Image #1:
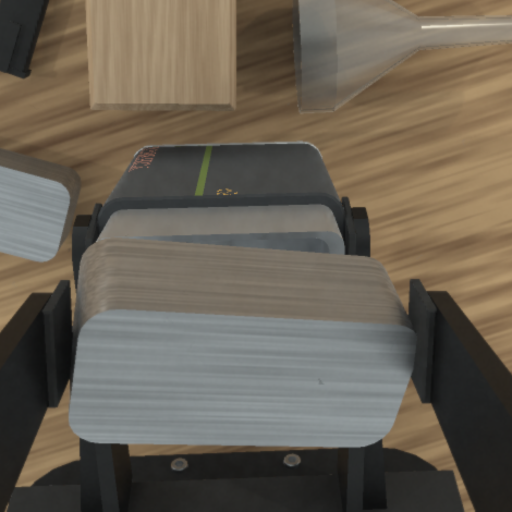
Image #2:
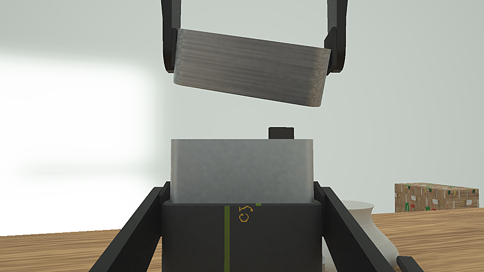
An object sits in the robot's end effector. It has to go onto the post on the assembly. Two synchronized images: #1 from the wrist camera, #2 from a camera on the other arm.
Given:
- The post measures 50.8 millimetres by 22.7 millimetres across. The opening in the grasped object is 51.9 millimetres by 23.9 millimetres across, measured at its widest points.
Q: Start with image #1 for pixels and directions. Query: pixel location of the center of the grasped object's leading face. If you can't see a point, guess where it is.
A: (231, 309)
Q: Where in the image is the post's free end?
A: (220, 287)
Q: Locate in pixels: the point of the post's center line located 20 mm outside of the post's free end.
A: (217, 325)
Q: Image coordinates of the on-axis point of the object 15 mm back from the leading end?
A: (243, 363)
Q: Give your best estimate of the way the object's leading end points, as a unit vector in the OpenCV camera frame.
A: [-0.18, -0.51, 0.84]
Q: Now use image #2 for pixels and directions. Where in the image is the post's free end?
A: (241, 140)
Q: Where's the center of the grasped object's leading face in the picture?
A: (249, 91)
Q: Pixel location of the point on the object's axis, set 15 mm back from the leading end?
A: (254, 52)
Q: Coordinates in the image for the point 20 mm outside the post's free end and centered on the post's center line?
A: (241, 88)
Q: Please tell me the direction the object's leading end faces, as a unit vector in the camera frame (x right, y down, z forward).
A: [-0.14, 0.96, 0.24]
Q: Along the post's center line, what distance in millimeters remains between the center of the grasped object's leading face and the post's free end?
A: 19 mm
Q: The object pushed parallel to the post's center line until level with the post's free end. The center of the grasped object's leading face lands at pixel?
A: (249, 140)
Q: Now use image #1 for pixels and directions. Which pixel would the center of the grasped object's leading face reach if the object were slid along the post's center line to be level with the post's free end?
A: (233, 275)
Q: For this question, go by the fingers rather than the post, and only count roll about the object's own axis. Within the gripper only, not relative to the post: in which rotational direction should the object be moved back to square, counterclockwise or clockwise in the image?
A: Counterclockwise
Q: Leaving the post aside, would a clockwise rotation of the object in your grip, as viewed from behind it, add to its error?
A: Yes
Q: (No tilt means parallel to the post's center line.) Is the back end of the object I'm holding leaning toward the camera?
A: No.
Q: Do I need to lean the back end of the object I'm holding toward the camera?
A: Yes.
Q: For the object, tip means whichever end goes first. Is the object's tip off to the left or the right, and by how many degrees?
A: The left, 9°
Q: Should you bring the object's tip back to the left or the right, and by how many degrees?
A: The right, 9°
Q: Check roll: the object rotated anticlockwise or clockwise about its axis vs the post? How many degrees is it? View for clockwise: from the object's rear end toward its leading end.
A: clockwise, 11 deg
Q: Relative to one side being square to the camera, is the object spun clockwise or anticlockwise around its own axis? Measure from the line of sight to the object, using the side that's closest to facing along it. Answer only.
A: clockwise
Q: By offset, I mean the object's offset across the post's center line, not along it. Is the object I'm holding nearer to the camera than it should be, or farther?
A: It's nearer than it should be.
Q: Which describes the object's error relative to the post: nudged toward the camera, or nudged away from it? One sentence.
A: It's nudged toward the camera.
